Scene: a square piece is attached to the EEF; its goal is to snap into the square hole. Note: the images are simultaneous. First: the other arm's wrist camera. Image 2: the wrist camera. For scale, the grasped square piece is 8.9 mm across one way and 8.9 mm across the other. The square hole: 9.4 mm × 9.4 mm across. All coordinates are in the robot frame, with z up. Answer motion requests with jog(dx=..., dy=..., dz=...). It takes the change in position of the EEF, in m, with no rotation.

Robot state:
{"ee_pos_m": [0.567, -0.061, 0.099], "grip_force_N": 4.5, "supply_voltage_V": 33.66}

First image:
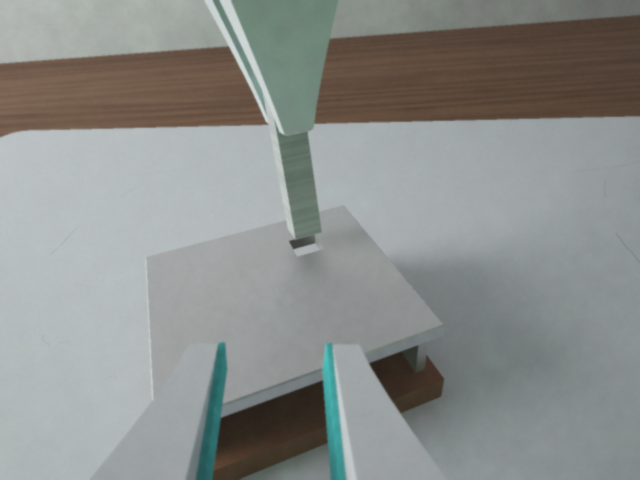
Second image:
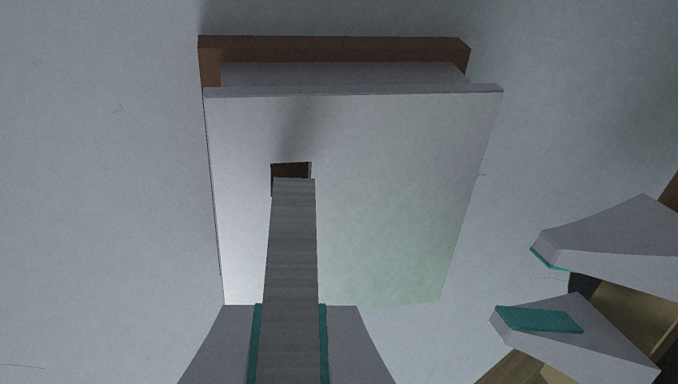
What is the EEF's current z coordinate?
0.099

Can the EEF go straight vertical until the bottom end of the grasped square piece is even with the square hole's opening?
jog(dx=0.000, dy=0.000, dz=-0.006)
